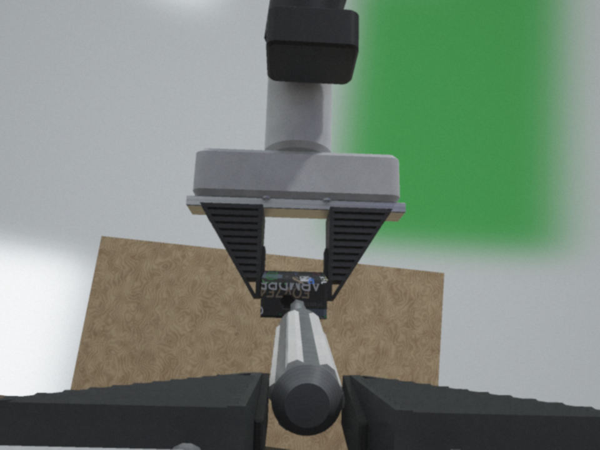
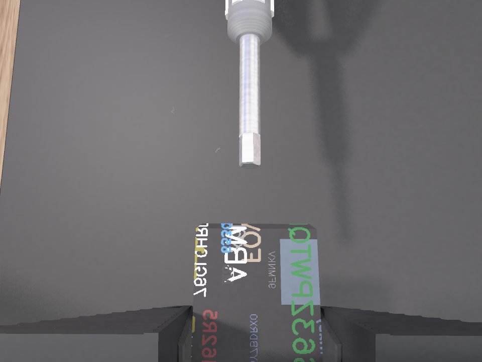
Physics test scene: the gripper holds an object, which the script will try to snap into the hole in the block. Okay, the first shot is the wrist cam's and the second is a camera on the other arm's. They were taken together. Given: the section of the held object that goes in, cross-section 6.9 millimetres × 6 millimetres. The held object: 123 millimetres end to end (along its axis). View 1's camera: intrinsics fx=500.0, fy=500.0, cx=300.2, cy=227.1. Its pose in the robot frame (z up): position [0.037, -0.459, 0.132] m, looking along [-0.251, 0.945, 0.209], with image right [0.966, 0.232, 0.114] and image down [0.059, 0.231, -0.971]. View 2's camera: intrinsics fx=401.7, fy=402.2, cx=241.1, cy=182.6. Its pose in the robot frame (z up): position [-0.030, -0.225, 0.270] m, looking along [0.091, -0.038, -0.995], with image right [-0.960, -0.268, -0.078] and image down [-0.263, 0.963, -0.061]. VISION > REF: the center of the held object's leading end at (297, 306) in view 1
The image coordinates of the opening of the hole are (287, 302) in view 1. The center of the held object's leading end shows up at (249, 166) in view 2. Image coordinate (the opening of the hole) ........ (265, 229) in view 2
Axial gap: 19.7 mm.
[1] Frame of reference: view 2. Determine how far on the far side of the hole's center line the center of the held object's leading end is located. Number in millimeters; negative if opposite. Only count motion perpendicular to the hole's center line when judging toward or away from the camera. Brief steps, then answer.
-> Tip at (249, 166), hole at (265, 229)
Gap along the axis ≈ 19.7 mm
Pushed straight in, it lands at (249, 228)
Its miss has a component of 0.8 px towards the camera
Scale that way ≈ 0.56 px/mm
Offset = 0.8 / 0.56 = 1.4 mm
Answer: -1.4
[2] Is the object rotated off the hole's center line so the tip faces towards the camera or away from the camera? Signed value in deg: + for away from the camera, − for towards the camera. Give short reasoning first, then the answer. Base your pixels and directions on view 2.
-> Tip at (249, 166)
50 mm back along its center line: (249, 29)
If it were straight, that would be at (249, 29)
The difference has a component of 0.0 px towards the camera
At about 1.85 px/mm, that's 0.0 / 1.85 = 0.0 mm
Its rear end leans asin(0.0 / 50) = 0° that way
Answer: 0
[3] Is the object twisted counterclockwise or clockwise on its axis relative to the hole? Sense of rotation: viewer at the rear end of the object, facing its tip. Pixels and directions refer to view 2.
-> Clockwise
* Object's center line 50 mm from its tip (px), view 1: (300, 330)
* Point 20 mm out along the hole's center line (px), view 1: (287, 309)
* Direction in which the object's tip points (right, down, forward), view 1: [-0.02, -0.01, 1.00]
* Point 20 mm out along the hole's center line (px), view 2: (264, 166)
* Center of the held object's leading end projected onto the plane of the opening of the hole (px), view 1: (297, 299)
